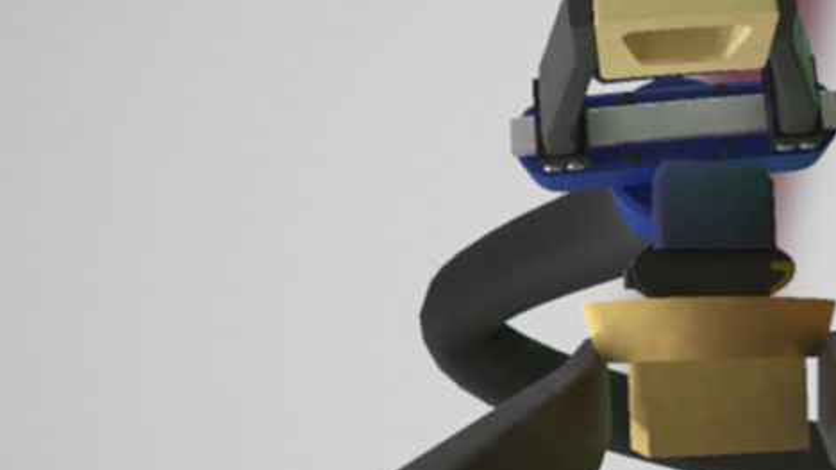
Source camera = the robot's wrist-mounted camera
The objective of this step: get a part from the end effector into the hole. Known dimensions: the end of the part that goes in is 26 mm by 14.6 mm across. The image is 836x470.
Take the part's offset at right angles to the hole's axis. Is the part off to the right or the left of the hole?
It's off to the right.
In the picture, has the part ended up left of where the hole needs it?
No
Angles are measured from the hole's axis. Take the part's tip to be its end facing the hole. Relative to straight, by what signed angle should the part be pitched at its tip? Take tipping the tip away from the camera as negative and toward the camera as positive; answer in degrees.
-6°
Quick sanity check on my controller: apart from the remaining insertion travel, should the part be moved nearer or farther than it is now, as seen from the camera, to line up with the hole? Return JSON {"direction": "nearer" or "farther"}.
{"direction": "nearer"}
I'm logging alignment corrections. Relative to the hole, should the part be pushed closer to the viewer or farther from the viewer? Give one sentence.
It should be pushed closer to the viewer.
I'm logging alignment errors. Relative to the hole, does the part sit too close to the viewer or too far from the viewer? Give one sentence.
It sits too far from the viewer.
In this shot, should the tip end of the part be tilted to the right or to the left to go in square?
It should be tilted to the left.
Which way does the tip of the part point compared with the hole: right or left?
Right
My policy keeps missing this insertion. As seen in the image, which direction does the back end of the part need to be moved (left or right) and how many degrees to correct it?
Right, 5 degrees
